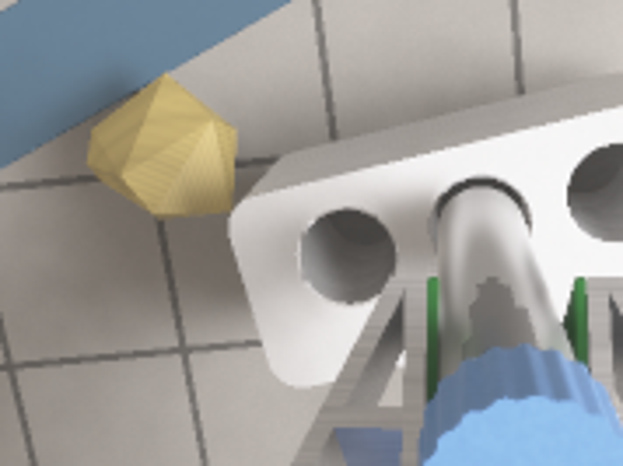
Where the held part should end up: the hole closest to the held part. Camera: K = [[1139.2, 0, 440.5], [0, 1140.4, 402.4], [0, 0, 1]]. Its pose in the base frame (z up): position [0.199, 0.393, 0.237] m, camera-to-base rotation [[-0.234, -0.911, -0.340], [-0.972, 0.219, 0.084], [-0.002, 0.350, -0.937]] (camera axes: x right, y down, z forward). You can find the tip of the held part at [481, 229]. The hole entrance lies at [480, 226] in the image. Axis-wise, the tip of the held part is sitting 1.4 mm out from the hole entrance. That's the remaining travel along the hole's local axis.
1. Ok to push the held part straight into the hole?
Yes. It's lined up and straight, so guide it straight in.

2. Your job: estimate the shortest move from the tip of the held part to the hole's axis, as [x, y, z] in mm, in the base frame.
[0.3, -0.1, 0.0]

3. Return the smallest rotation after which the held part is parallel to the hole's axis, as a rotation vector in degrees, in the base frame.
[0, 0, 0]

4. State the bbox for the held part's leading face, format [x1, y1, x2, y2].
[442, 190, 520, 268]

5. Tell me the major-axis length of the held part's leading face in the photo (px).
79 px

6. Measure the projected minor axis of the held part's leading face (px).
77 px

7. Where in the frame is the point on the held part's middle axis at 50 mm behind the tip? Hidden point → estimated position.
[495, 310]

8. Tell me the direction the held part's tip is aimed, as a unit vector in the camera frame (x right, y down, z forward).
[0.00, -0.35, 0.94]

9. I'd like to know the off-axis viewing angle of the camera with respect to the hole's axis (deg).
12°

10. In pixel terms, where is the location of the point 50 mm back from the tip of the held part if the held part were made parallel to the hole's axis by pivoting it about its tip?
[492, 310]

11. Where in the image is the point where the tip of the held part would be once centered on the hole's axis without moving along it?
[481, 228]

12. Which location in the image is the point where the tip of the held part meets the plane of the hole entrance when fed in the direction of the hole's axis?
[480, 228]
